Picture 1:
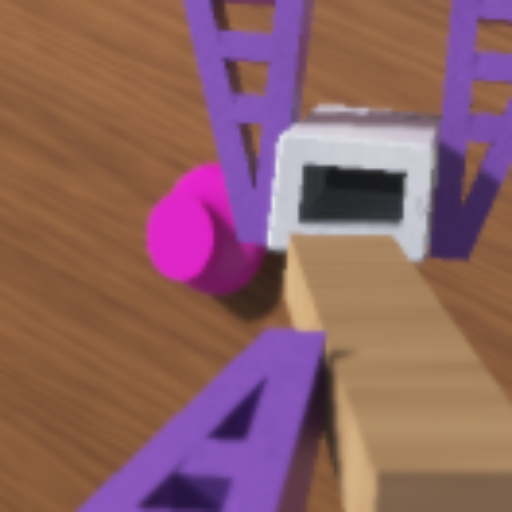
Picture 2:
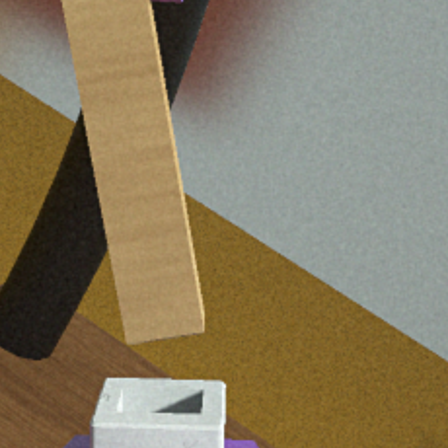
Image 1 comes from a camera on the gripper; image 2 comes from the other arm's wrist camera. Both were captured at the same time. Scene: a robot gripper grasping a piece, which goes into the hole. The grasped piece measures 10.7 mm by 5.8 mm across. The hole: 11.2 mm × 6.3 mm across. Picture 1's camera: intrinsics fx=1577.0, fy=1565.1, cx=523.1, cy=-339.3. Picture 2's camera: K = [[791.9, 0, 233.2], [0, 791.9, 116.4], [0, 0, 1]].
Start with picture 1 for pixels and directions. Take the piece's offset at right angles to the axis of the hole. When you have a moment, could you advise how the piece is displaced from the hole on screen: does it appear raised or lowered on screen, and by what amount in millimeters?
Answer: Lowered, 5 mm
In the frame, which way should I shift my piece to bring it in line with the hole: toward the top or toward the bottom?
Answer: top
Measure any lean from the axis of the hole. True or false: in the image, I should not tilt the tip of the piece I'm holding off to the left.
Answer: True
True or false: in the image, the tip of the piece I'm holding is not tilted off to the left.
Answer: False
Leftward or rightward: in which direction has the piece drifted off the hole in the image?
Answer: Leftward
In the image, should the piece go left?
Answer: No
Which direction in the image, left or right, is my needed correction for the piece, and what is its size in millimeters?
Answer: Right, 1 mm
